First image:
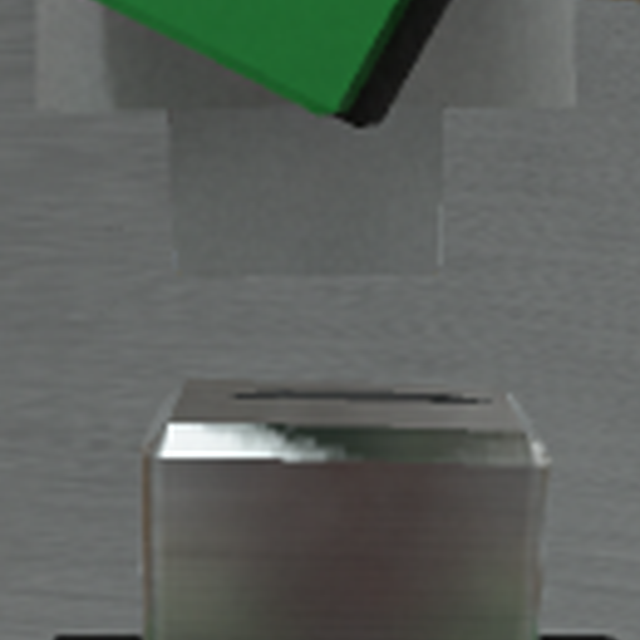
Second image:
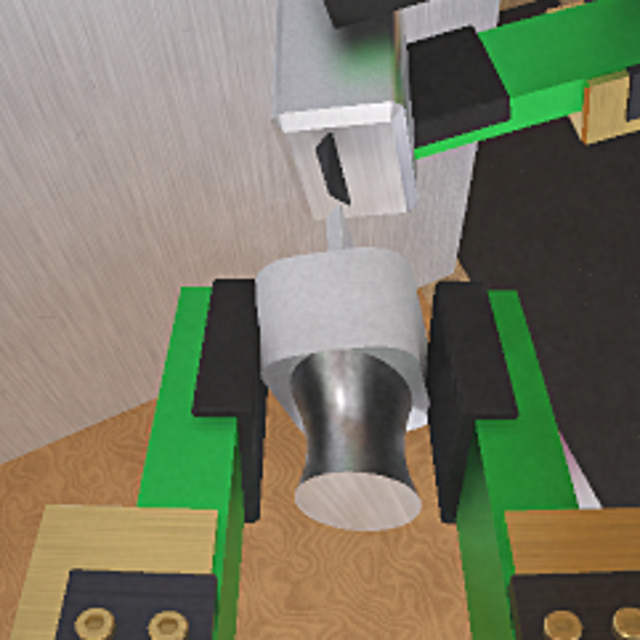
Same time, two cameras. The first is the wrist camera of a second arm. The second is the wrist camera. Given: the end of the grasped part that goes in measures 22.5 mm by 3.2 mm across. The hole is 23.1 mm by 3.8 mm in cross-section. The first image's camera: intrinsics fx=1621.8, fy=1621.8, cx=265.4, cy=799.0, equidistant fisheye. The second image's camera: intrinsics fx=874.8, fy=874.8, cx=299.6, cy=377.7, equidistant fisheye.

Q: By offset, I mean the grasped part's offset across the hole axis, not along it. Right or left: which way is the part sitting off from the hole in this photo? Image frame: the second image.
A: right
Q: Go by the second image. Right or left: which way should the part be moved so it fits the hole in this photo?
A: left
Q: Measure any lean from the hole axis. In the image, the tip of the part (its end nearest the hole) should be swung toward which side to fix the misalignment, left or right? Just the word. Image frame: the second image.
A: right
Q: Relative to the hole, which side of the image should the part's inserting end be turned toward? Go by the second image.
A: Right
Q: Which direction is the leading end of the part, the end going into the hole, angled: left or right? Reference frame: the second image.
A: left
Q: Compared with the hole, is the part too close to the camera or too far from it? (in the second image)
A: Too far
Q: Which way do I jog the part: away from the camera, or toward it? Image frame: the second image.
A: toward
